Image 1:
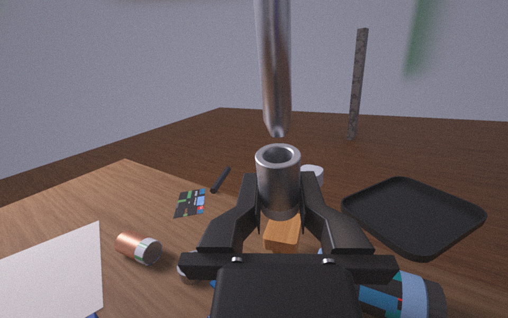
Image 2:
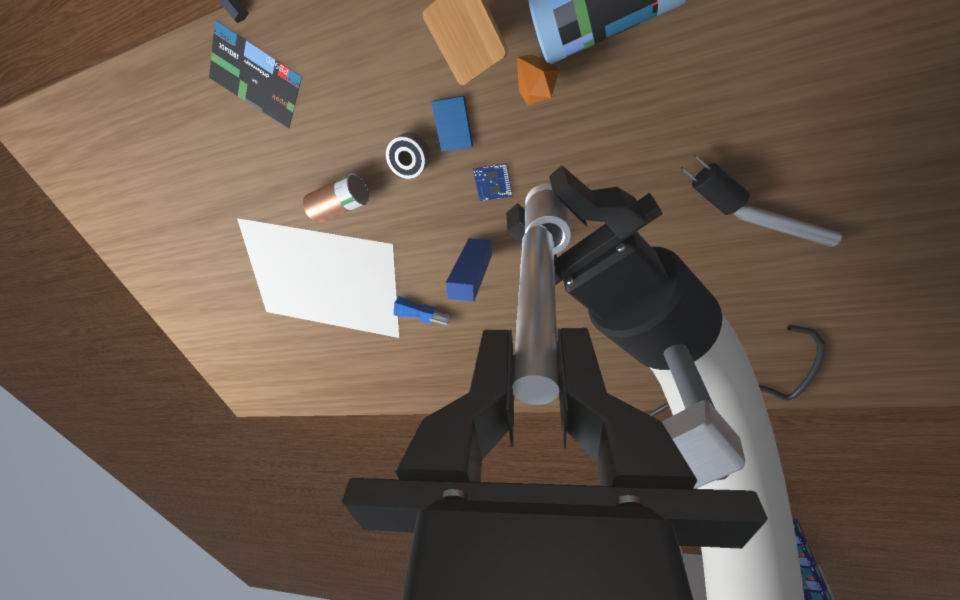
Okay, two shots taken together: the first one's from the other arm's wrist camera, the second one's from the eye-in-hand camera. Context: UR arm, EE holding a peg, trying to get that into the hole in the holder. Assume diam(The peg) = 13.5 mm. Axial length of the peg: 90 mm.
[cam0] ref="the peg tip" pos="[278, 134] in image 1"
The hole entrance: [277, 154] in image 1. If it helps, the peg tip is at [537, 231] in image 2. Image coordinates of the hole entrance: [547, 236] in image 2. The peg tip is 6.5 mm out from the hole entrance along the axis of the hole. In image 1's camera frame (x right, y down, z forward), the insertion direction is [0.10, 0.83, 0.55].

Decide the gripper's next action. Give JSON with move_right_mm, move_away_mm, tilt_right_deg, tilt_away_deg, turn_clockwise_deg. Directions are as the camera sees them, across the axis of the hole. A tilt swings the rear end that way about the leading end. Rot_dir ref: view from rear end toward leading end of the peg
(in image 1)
{"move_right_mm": -0.7, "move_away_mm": -8.4, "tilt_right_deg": 1, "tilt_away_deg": -1, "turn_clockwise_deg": 0}
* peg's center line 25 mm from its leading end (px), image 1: [275, 82]
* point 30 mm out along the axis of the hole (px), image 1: [275, 92]
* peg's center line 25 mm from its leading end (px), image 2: [537, 262]
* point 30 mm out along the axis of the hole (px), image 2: [550, 274]
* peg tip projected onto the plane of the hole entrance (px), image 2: [537, 224]
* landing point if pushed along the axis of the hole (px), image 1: [278, 145]
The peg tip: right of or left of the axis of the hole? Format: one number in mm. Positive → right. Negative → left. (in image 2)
-4.6
